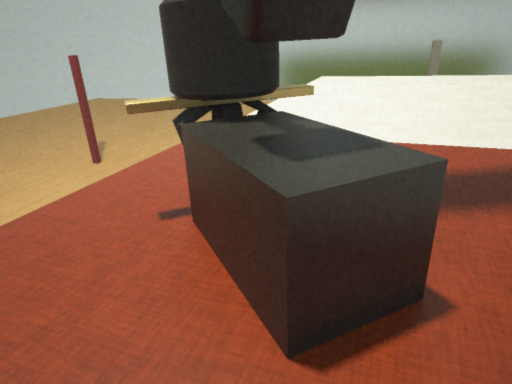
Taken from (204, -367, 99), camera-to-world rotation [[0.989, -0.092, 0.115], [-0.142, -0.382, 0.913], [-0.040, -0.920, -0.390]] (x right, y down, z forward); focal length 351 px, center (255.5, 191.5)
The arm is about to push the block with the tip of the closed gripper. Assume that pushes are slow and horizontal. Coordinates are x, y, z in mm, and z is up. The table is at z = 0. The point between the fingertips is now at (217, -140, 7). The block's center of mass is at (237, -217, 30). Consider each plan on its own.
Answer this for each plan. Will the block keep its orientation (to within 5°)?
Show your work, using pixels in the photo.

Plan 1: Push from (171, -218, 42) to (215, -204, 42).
Center of mass: (283, 199)
Path: (137, 189) to (235, 170)
Looking along the push, its line passes 19 mm left of the center of mass.
Pushing on the left turns it clockwise.
Answer: No.

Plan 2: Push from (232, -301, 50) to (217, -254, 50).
Center of mass: (283, 199)
Path: (338, 265) to (251, 194)
Looking along the push, its line passes 30 mm left of the center of mass.
Pushing on the left turns it clockwise.
Answer: No.

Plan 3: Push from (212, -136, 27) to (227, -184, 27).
Center of mass: (283, 199)
Path: (223, 159) to (255, 182)
Looking along the push, its line passes 1 mm left of the center of mass.
That leaves almost no lever to turn it.
Answer: Yes.
